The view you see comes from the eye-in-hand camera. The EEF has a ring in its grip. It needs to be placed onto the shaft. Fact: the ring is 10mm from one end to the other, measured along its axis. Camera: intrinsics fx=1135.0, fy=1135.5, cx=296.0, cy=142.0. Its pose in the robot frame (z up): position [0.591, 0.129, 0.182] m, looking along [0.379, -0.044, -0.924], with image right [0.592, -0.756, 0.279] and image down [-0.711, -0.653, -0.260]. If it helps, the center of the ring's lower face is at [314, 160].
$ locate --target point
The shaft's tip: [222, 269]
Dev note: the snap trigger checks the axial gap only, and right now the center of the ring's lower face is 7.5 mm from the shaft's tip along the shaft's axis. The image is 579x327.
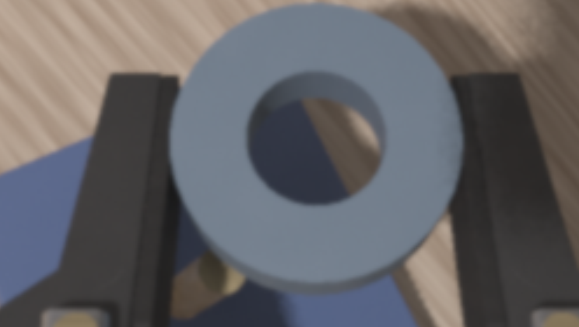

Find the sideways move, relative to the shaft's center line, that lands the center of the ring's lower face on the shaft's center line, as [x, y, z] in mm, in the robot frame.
[-17.1, -0.2, 0.0]
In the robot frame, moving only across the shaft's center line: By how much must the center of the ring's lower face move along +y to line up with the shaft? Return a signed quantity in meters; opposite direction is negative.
-0.0002
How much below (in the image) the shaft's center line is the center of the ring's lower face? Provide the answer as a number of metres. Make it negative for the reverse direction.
-0.0136
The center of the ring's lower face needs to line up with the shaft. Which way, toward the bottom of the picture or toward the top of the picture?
down
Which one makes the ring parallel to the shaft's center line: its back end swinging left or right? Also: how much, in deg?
right, 16°
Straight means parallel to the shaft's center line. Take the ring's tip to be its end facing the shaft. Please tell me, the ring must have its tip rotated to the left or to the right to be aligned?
To the left.
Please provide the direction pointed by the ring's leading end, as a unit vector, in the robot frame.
[0.16, -0.23, -0.96]
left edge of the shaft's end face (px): [198, 268]
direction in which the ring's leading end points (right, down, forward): [0.00, 0.28, 0.96]
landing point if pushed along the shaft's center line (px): [298, 173]
